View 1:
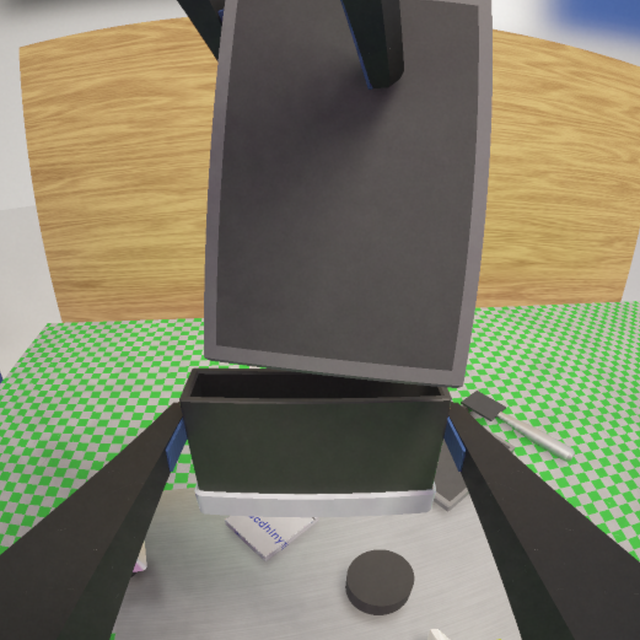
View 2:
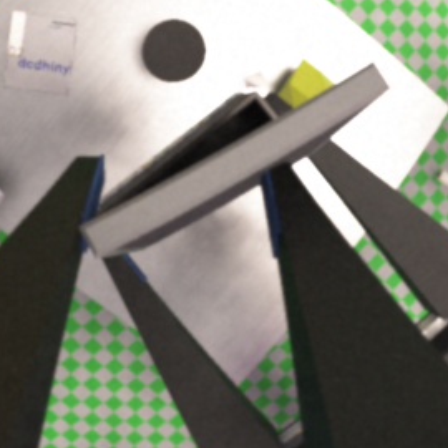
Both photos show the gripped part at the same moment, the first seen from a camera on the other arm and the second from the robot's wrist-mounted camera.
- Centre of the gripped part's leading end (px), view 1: [331, 372]
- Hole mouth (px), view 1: [315, 384]
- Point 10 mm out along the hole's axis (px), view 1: [315, 355]
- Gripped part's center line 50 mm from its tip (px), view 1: [345, 178]
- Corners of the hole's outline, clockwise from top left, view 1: [198, 371], [432, 370], [441, 394], [189, 395]
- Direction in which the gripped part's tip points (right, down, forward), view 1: [-0.07, 0.97, 0.21]
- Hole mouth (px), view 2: [189, 174]
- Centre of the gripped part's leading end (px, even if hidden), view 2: [221, 196]
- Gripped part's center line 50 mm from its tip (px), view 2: [228, 183]
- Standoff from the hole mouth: 12 mm
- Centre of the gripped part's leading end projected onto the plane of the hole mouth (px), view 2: [218, 192]
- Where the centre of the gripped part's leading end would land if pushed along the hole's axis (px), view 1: [330, 408]

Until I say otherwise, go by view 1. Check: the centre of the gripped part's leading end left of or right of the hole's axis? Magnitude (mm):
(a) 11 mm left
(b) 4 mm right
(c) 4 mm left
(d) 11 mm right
b

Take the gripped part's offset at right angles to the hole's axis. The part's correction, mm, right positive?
-4 mm

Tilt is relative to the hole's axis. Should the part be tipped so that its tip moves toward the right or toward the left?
Its tip should move toward the right.

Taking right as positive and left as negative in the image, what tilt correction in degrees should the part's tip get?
3.4°

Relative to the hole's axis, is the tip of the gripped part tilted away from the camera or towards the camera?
Towards

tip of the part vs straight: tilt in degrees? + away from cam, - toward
-12.4°

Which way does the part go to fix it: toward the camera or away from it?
Away from the camera, 12 mm.

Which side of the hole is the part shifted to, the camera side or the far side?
The camera side, 12 mm.

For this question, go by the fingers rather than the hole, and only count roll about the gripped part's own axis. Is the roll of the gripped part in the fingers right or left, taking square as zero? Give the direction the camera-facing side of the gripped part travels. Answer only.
Right

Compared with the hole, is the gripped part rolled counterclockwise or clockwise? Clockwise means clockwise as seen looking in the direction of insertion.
Clockwise

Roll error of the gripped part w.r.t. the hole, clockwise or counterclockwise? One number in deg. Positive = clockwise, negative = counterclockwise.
+9.7
